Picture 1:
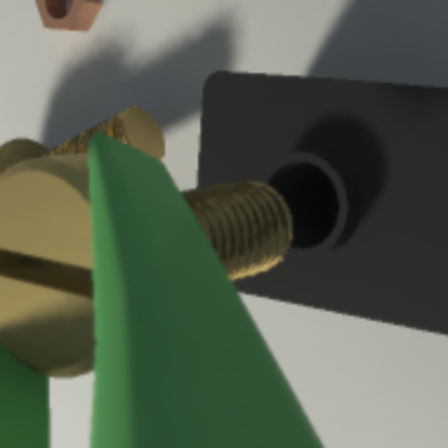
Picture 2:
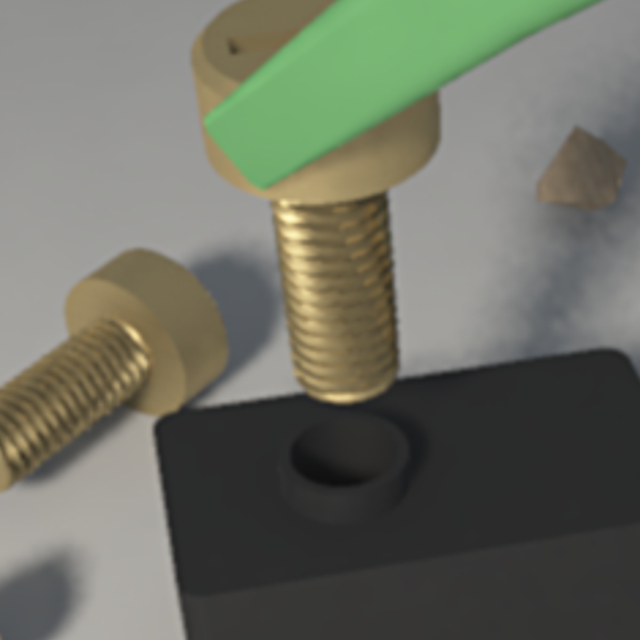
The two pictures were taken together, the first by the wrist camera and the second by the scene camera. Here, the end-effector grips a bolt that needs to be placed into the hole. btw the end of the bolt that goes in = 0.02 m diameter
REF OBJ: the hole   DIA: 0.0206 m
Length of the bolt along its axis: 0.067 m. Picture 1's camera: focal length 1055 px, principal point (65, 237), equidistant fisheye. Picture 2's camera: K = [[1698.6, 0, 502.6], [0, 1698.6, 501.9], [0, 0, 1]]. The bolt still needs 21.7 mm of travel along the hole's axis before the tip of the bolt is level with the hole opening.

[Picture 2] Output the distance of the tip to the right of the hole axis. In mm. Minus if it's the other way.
1.8

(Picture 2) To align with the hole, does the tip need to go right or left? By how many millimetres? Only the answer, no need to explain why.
Left, 1.8 mm

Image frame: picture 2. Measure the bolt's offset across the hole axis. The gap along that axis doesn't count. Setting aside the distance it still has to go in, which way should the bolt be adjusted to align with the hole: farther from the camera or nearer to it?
Farther

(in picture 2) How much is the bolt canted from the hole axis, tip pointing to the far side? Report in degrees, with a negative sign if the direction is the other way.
3

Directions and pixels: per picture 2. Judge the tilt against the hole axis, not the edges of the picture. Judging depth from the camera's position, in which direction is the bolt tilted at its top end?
Toward the camera's position
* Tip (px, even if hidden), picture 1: (256, 225)
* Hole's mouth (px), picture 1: (300, 205)
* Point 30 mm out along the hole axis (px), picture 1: (231, 213)
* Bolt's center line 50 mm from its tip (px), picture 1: (103, 257)
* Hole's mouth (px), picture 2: (343, 452)
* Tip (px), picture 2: (347, 368)
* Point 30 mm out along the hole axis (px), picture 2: (333, 322)
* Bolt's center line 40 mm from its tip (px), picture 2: (328, 181)
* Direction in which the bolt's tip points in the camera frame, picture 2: [0.01, 0.71, 0.70]
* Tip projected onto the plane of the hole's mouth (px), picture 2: (354, 460)
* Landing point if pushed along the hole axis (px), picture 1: (304, 218)
